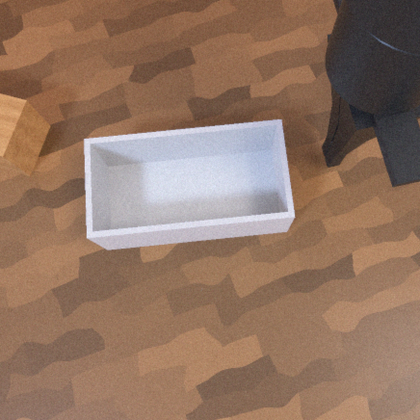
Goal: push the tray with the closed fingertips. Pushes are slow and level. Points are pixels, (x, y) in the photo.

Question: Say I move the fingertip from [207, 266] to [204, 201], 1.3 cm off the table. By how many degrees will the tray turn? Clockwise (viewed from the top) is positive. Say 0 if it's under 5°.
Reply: -12

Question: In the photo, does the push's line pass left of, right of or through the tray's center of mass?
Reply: Right of it
